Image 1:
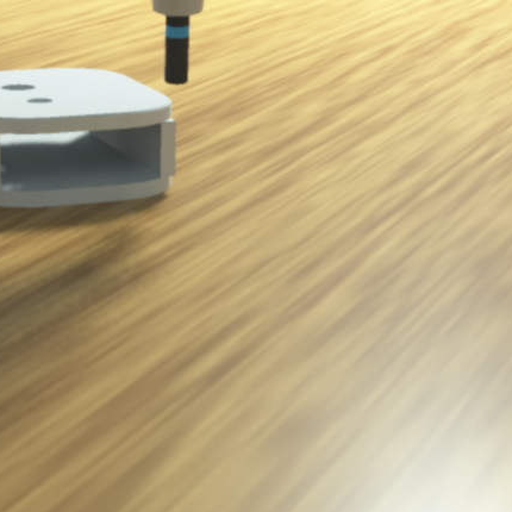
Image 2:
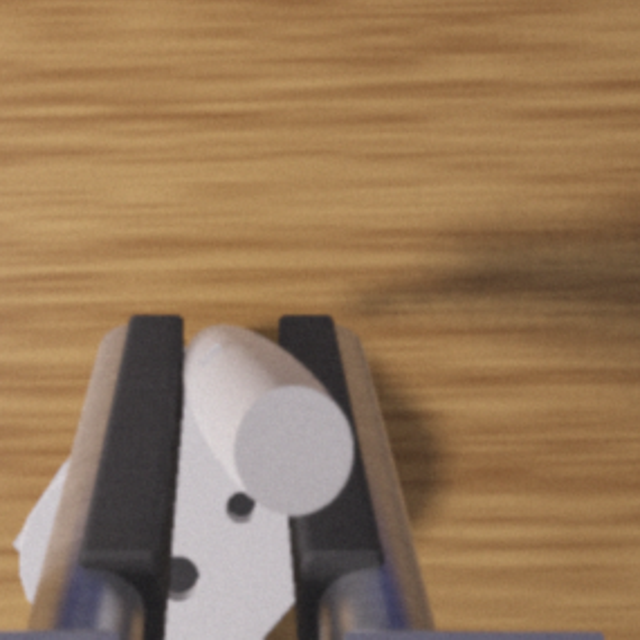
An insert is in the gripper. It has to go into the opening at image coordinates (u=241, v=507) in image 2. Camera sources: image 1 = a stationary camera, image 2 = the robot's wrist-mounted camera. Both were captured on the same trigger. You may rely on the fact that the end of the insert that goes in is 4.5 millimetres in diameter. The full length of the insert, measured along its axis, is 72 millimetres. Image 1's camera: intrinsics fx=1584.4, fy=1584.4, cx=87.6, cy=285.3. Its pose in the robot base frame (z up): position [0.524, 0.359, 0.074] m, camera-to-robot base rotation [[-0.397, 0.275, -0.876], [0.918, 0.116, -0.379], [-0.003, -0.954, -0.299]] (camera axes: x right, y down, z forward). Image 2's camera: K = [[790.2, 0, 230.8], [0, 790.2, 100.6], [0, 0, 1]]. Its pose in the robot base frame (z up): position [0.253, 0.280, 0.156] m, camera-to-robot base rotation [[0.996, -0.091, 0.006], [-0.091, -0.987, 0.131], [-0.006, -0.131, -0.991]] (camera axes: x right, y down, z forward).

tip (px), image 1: [176, 81]
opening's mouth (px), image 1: [39, 100]
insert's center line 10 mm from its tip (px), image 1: [177, 29]
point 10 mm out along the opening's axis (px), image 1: [38, 48]
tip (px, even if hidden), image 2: [208, 348]
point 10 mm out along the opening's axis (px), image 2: [241, 532]
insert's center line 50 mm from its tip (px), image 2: [252, 400]
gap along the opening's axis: 5.1 mm
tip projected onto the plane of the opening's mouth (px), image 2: [209, 342]
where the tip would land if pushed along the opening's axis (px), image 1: [175, 108]
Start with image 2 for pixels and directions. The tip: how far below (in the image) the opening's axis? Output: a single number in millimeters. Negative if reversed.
-26.6
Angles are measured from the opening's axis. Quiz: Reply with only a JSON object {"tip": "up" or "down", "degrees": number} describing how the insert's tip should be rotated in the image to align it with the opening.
{"tip": "up", "degrees": 4}
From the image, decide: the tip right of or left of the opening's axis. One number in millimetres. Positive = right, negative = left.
-5.5
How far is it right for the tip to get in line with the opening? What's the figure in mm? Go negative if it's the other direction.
5.5
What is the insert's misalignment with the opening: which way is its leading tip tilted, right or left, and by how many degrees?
Left, 7 degrees
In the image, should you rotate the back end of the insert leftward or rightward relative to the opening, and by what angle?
Leftward, 7°
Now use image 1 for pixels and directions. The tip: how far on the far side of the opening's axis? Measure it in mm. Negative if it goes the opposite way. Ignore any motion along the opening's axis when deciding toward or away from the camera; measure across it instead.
-7.6
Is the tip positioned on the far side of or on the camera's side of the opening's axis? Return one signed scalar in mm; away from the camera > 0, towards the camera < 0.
-7.6
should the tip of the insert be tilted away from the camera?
no
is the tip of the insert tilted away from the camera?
yes
